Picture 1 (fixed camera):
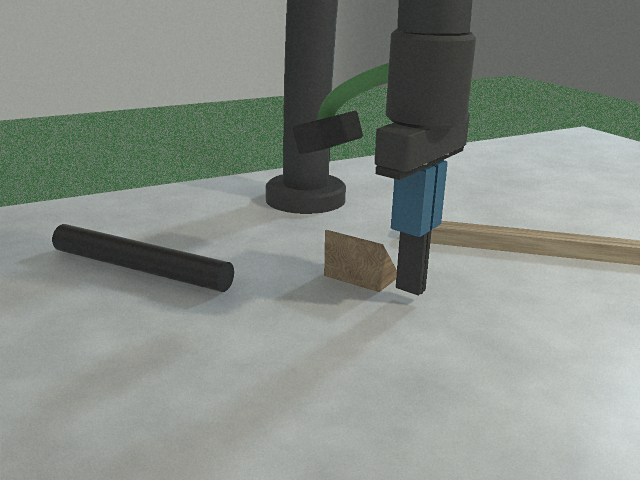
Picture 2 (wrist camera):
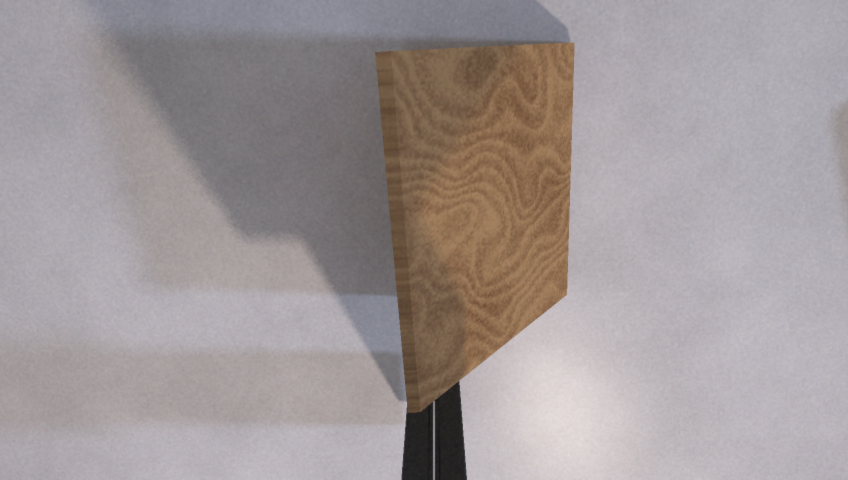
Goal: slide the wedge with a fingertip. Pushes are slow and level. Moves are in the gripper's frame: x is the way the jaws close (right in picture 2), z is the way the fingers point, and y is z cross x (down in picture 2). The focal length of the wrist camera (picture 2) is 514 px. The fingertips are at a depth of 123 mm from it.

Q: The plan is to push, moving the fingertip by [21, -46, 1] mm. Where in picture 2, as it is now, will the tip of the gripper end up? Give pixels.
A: [532, 232]

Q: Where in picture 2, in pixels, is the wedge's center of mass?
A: [468, 199]

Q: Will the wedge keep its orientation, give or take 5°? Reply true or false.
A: false

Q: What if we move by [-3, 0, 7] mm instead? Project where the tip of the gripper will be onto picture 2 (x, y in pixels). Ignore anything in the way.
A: [422, 394]
